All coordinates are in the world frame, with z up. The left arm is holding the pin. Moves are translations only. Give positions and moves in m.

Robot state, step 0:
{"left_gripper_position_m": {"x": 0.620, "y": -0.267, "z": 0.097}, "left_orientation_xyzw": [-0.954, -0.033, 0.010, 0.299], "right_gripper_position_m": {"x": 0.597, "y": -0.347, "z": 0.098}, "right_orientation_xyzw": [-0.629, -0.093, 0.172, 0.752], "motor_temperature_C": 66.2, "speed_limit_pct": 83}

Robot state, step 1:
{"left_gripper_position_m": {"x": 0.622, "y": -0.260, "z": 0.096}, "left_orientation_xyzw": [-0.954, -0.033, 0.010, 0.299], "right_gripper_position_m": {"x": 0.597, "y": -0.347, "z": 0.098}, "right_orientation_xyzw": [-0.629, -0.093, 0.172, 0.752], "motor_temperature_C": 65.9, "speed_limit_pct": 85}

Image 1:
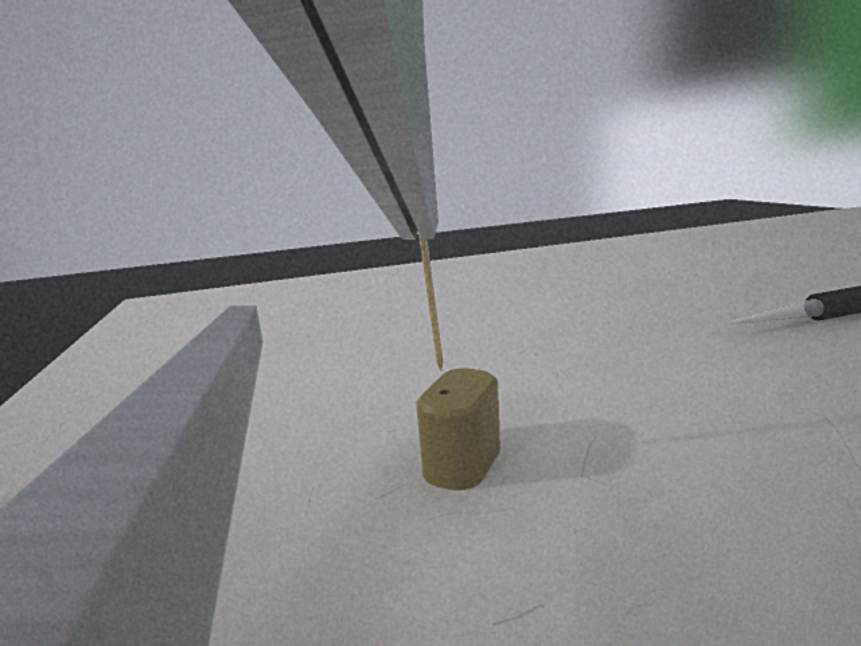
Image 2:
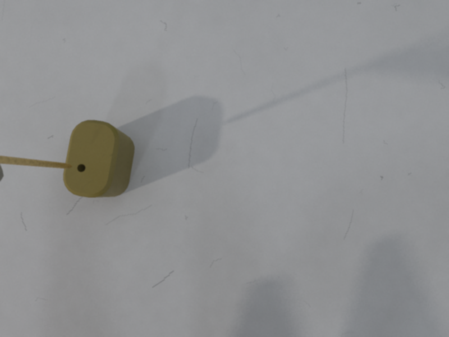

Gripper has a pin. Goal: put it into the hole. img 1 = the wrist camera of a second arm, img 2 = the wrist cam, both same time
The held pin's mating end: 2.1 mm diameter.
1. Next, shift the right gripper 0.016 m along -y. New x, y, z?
{"x": 0.597, "y": -0.363, "z": 0.098}
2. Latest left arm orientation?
[-0.954, -0.033, 0.010, 0.299]
